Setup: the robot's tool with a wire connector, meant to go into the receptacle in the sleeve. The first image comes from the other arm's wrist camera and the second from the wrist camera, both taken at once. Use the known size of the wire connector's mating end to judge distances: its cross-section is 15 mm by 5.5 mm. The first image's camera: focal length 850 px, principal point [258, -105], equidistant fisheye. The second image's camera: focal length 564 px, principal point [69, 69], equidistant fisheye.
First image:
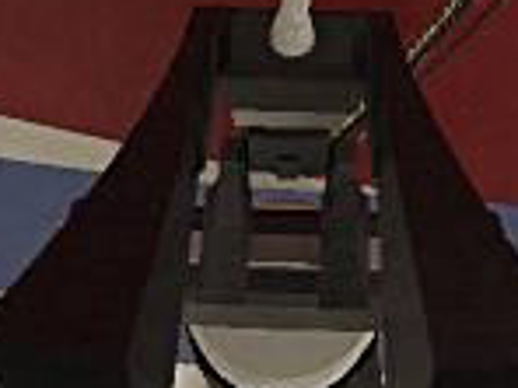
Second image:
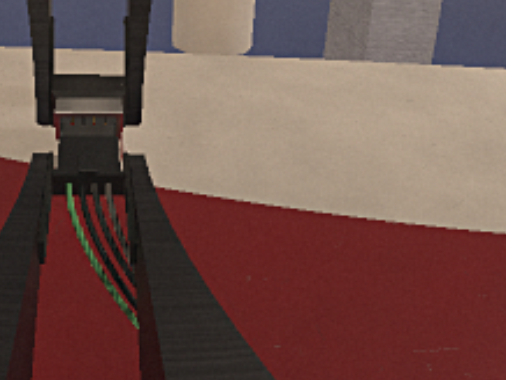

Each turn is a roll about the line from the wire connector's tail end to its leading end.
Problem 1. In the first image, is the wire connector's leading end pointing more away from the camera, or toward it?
Toward
